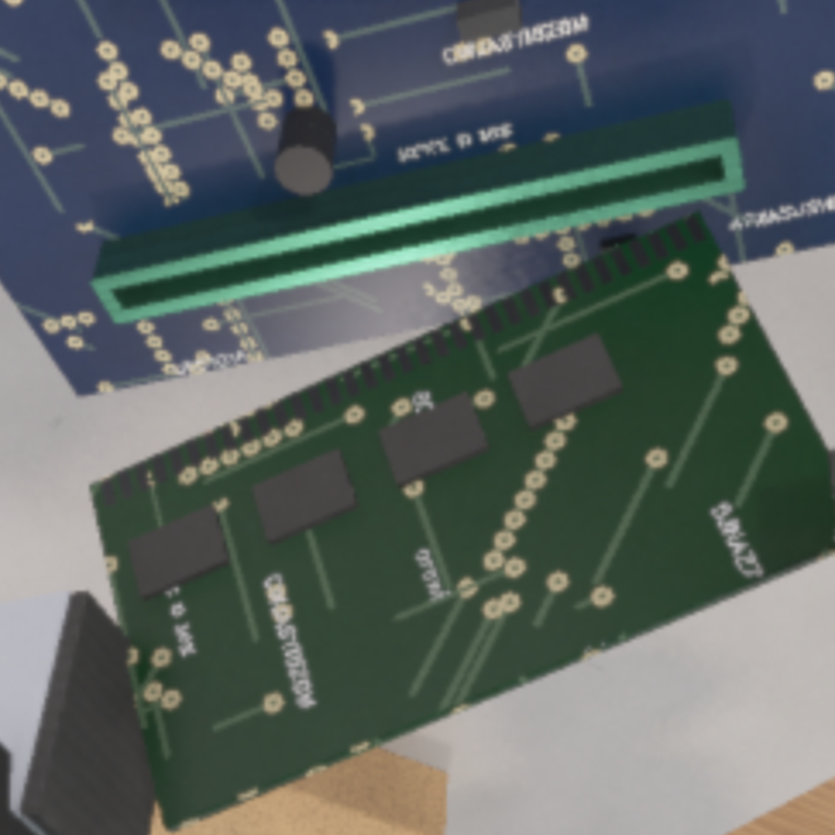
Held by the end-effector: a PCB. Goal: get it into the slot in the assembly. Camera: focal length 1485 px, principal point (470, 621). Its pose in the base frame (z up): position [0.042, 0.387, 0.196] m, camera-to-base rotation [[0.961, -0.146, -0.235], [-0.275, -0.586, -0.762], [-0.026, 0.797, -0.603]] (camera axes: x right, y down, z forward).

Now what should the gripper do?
Tilt the PCB's back end 19° left and 4° towards the camera, pivoting on its leading end. Shift the PCB 0.7 mm right. Then push it straight in.
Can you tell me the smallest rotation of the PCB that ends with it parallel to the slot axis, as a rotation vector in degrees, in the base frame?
[-11, -16, 0]
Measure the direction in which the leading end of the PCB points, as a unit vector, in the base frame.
[-0.28, 0.19, -0.94]
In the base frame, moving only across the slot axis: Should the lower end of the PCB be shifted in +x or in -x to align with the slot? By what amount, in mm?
0.7 mm +x
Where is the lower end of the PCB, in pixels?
(388, 353)
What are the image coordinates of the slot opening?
(405, 237)
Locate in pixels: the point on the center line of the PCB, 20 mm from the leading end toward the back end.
(443, 504)
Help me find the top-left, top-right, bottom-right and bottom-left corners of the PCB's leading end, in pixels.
(99, 478), (685, 214), (688, 224), (106, 485)
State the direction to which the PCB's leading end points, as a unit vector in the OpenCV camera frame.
[-0.29, -0.82, 0.49]
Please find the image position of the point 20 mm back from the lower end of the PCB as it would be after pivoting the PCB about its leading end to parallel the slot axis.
(376, 497)
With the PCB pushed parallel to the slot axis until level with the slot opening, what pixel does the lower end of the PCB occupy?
(398, 238)
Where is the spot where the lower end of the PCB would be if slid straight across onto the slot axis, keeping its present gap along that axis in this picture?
(395, 352)
